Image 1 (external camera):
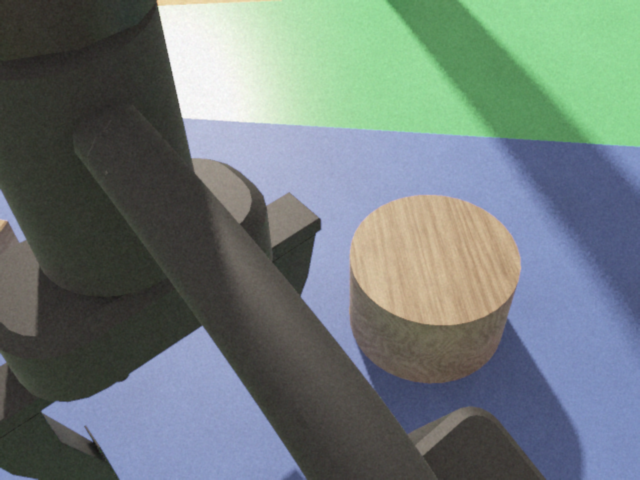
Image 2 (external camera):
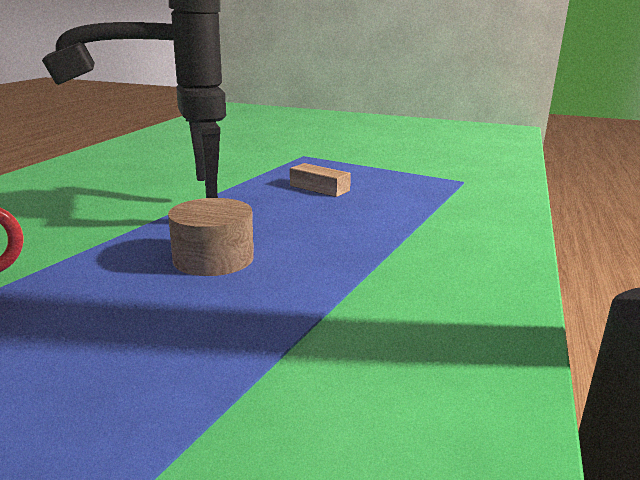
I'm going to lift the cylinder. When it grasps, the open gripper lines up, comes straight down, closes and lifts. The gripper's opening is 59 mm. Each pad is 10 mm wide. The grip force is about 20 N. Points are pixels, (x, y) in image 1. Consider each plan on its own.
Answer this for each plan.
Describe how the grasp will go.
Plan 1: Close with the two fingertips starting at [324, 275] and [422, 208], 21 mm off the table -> It slips out as the fingers close.
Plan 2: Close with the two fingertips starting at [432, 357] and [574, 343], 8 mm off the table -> A finger hits the cylinder on the way in.
